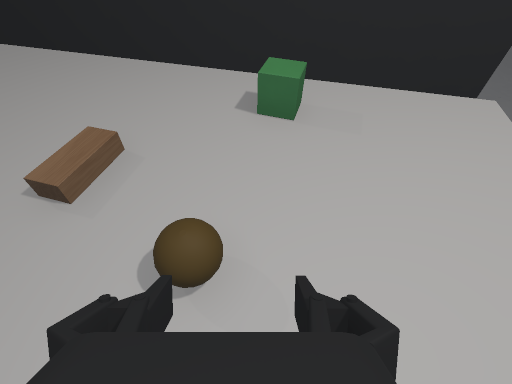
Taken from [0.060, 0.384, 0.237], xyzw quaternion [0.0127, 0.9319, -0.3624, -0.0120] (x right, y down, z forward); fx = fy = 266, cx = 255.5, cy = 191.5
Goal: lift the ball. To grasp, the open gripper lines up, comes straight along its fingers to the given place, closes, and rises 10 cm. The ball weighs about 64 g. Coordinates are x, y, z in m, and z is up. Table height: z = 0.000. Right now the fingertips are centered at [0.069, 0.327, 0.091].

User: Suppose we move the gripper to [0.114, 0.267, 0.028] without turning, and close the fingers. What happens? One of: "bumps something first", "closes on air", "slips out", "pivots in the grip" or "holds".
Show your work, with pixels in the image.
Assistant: Open fingertips: [147, 256] and [225, 257]
Their height above the table: 0.028 m
Way in: clear.
The fingers overlap it by 0.027 m from their tips.
Width at the pads: 0.058 m
Once gripped, the pads press on it head-on.
Weight: about 64 g
Center of mass: [189, 252]
The pads can hold that.
Answer: holds

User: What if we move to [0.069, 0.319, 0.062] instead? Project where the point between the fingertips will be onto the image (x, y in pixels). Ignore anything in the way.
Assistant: [236, 300]

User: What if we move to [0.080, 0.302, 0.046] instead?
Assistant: [221, 285]

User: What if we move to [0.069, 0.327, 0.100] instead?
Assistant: [232, 289]

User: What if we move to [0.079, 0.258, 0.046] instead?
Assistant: [225, 235]

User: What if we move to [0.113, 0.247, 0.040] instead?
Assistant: [188, 229]

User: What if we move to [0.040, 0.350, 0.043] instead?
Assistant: [283, 361]

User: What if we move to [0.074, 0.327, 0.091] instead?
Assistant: [224, 295]
